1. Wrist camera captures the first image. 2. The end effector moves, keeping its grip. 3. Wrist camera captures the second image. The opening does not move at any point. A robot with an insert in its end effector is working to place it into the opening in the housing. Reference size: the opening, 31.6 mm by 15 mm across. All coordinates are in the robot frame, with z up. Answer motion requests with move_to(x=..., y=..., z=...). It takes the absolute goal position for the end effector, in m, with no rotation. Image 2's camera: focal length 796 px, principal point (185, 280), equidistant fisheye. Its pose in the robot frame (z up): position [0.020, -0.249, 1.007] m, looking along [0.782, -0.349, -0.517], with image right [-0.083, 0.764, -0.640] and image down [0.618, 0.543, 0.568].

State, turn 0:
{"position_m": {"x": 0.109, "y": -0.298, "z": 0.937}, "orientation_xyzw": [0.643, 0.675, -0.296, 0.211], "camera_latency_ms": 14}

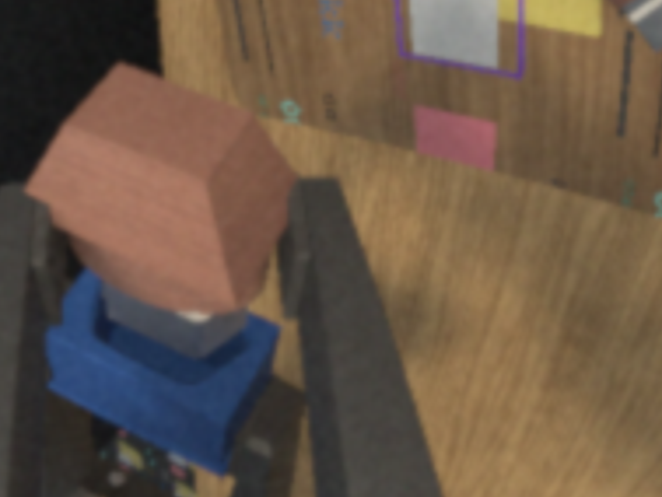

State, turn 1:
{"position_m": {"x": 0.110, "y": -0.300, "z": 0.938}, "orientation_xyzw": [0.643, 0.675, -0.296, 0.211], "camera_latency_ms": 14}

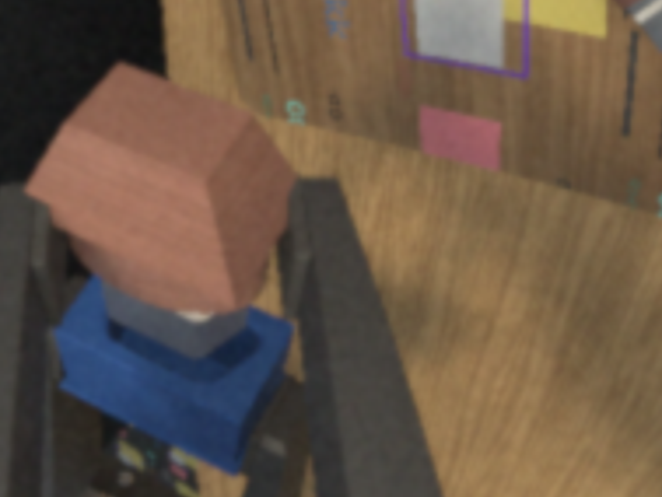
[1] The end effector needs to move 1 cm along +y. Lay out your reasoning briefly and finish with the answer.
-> Now at {"x": 0.110, "y": -0.300, "z": 0.938}
Move by {"x": 0.000, "y": 0.010, "z": 0.000}
x: 0.110 + 0.000 = 0.110
y: -0.300 + 0.010 = -0.290
z: 0.938 + 0.000 = 0.938
Answer: move_to(x=0.110, y=-0.290, z=0.938)
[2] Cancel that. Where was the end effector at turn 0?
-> {"x": 0.109, "y": -0.298, "z": 0.937}
